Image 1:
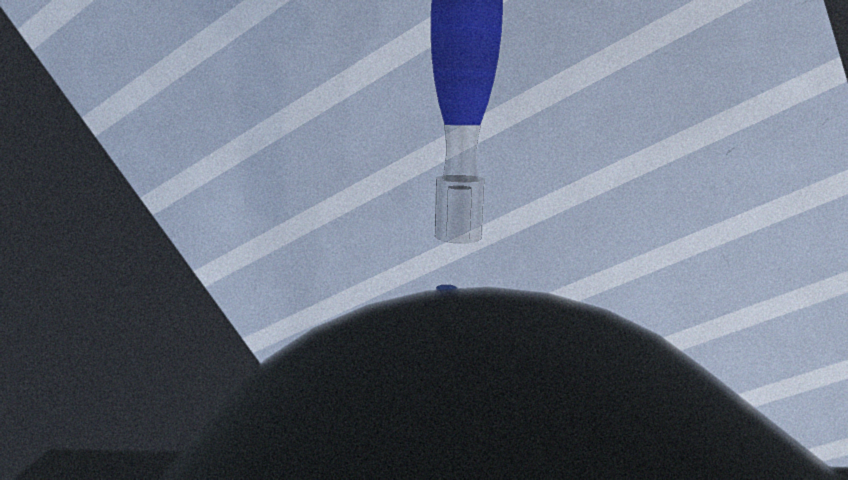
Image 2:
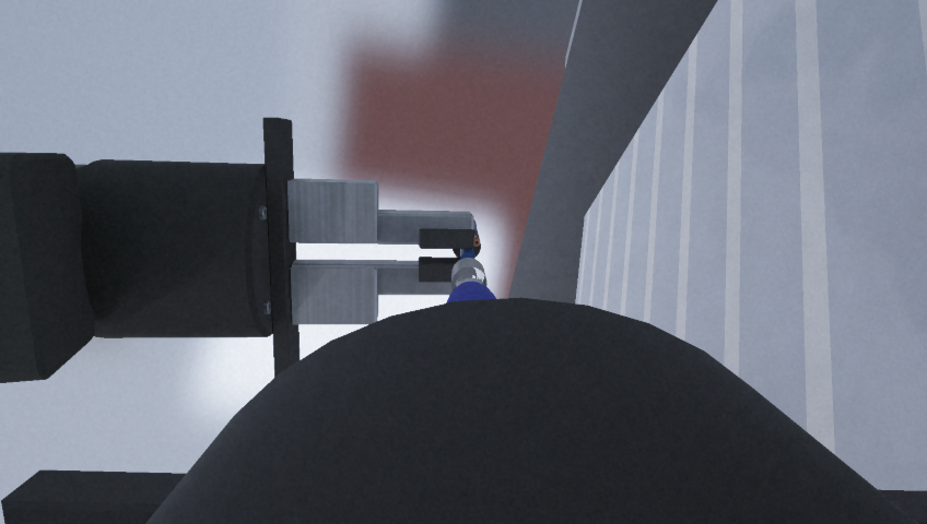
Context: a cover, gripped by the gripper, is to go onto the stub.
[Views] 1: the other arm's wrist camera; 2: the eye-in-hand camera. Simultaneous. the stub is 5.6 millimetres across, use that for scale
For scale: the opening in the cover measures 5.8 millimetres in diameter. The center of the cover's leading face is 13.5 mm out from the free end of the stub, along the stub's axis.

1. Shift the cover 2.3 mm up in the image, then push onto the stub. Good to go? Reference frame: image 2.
Yes. It's already straight, so go ahead.
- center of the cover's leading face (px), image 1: (458, 237)
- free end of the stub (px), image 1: (446, 288)
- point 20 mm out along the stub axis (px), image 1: (449, 211)
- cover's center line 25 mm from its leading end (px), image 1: (462, 133)
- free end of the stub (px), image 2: (467, 259)
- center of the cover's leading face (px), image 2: (468, 273)
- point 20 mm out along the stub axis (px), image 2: (469, 271)
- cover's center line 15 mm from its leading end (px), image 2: (469, 284)
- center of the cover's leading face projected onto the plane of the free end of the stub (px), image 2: (467, 265)
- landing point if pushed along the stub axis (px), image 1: (456, 288)
